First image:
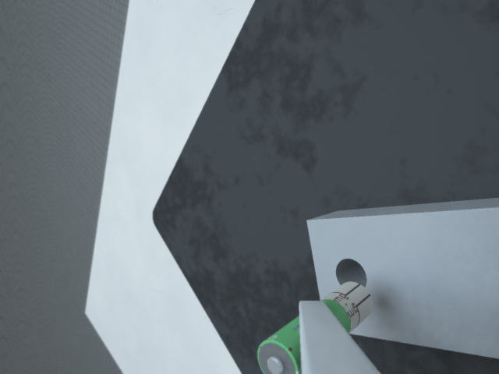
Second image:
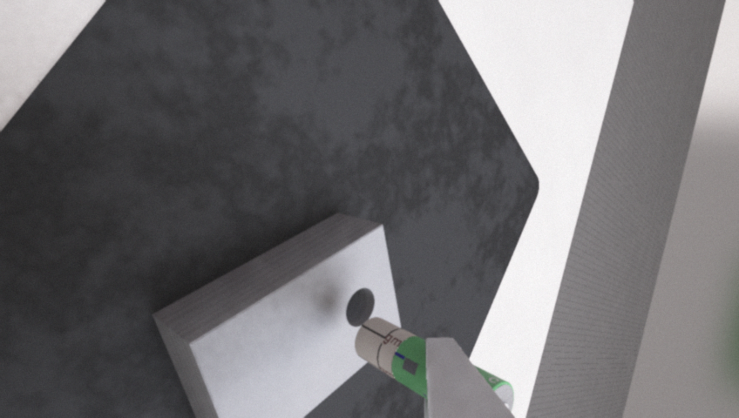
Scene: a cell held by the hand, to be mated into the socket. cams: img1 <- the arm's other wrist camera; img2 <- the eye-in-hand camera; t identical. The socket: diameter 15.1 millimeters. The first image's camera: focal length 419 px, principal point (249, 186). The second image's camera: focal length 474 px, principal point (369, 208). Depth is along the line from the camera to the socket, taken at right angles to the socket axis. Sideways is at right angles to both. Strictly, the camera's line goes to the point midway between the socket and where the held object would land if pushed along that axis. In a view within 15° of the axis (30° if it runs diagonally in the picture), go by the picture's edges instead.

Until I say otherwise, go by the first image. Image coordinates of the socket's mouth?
(350, 275)
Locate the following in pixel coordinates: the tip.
(355, 299)
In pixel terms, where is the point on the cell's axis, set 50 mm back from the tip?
(276, 364)
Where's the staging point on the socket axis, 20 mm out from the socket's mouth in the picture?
(323, 290)
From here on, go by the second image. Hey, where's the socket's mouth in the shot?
(360, 307)
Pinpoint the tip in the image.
(371, 337)
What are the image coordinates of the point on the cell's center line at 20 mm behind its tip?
(413, 361)
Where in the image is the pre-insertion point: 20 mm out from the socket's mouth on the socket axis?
(400, 324)
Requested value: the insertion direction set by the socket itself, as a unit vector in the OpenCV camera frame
[-0.71, -0.16, 0.69]
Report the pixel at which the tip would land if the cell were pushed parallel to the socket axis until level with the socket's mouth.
(333, 319)
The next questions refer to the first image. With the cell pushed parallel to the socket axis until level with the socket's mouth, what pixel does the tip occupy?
(380, 285)
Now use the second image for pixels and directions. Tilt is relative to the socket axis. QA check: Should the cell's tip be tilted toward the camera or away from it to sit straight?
The tip should be tilted 5° toward the camera.
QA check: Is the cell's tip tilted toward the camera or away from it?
The tip is tilted 5° away from the camera.
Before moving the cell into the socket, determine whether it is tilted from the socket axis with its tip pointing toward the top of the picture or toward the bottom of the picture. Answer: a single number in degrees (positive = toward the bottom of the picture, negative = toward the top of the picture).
-2
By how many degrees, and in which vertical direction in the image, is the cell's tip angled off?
2° up
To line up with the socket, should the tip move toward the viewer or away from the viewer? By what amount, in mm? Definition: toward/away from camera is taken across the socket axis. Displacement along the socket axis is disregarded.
Away, 11.0 mm
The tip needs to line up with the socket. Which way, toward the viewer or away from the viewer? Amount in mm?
Away, 11.0 mm
